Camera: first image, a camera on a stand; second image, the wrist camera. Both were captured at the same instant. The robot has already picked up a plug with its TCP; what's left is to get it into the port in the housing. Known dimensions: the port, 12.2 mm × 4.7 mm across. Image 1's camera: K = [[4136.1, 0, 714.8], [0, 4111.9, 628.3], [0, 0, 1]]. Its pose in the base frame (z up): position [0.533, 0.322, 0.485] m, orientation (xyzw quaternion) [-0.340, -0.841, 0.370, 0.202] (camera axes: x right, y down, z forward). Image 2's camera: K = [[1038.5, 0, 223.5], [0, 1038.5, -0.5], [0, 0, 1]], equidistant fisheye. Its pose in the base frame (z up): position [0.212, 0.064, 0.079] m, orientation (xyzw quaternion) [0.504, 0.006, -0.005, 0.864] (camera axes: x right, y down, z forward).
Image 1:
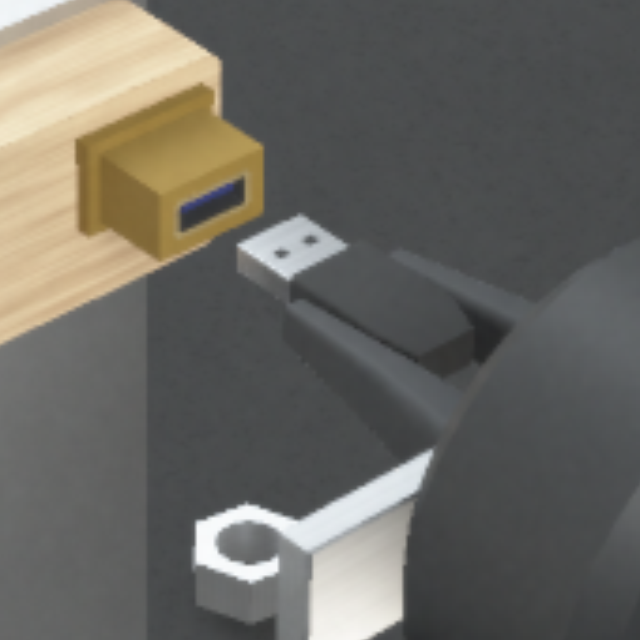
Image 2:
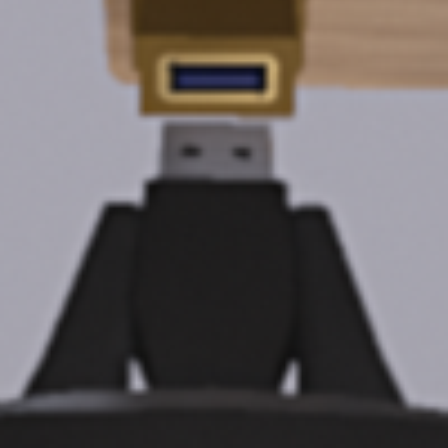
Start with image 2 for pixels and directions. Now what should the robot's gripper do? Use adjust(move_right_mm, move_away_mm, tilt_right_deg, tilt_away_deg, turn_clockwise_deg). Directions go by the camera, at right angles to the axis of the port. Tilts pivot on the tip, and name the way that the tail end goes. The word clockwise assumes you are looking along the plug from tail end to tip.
adjust(0.0, 0.0, 0, 0, 0)
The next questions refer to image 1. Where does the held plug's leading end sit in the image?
[268, 241]
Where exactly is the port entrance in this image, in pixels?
[212, 204]
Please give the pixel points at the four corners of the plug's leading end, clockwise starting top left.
[235, 244], [300, 212], [299, 239], [235, 270]
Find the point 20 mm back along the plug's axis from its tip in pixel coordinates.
[365, 307]
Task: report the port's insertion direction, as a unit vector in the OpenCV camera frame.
[-0.72, -0.50, 0.48]
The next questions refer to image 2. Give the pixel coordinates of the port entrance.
[217, 78]
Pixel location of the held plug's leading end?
[216, 136]
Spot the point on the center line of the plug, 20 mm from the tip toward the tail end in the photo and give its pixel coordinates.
[215, 261]
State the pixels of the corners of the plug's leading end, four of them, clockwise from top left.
[162, 119], [271, 121], [269, 153], [163, 151]
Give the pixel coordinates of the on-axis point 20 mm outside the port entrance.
[216, 184]
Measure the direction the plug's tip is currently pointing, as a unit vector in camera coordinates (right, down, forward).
[0.00, -0.49, 0.87]
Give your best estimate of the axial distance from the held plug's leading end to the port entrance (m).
0.0117
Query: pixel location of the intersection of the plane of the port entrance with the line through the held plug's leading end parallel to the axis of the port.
[217, 78]
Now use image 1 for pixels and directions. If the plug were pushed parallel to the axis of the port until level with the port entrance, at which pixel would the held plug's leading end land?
[212, 204]
